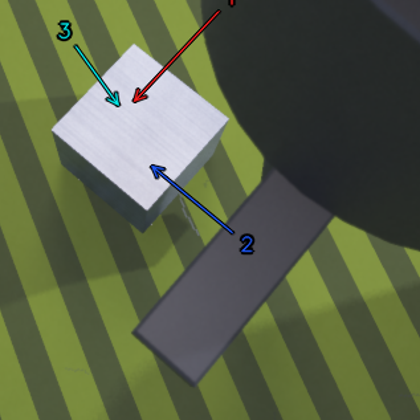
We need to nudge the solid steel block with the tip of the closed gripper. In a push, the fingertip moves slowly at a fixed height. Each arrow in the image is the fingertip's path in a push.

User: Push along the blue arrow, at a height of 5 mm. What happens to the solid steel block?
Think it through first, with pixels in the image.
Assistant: The push goes from (232, 232) to (152, 166).
In the image, it goes mostly left.
The center of mass is at (138, 143). Projected to the push's height, it's at (137, 155).
The push's line passes through the center of mass.
Pushing left, through the center of mass, slides it with almost no turn.
Answer: It slides along with almost no turn.
